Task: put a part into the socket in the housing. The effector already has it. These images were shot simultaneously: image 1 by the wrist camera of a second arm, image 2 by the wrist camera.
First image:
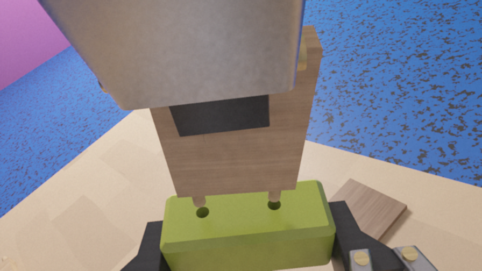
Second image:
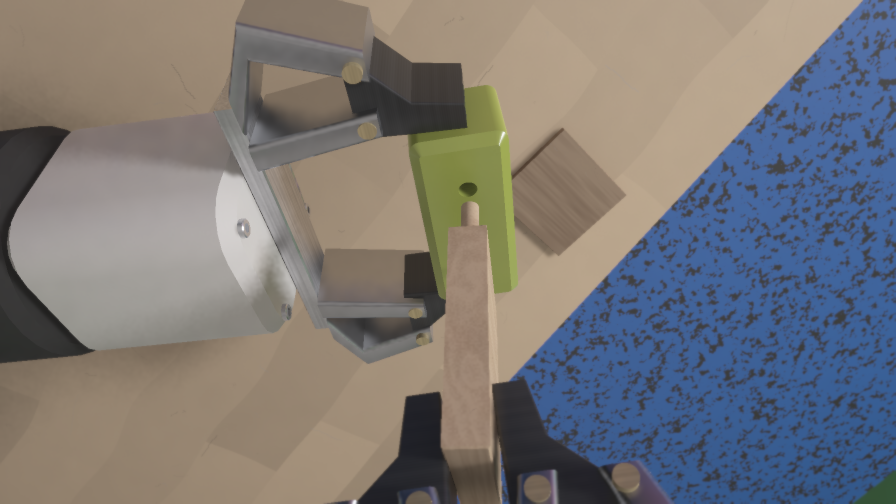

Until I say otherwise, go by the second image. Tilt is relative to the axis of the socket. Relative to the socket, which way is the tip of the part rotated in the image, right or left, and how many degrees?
Right, 7.2 degrees

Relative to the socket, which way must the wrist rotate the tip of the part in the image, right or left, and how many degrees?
Left, 7.2 degrees

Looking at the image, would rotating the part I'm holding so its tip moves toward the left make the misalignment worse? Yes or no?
No

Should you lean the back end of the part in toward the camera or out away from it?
toward

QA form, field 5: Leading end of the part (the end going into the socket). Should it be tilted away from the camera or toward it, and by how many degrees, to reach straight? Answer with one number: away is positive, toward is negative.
4.0°

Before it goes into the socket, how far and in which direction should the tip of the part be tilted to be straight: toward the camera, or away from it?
4.0° away from the camera
